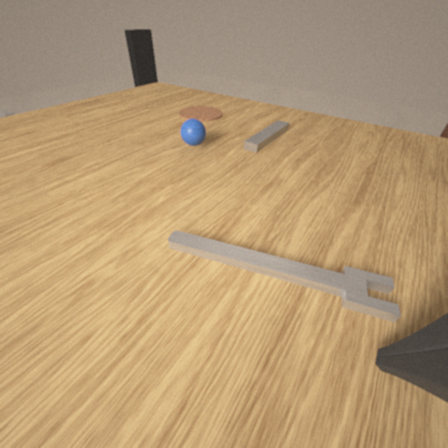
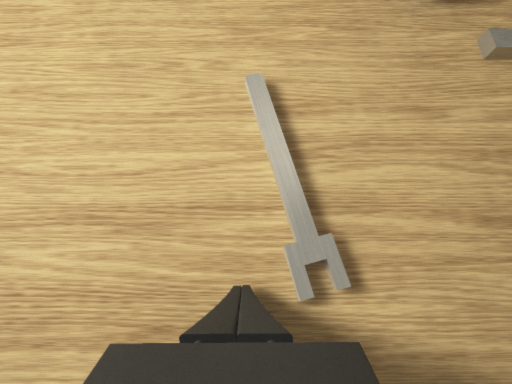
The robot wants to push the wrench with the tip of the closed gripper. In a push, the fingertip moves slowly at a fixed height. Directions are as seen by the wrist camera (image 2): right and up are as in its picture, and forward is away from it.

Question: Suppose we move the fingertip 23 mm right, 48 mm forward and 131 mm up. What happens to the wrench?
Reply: It slides, and turns clockwise by about 10° (seen from above).
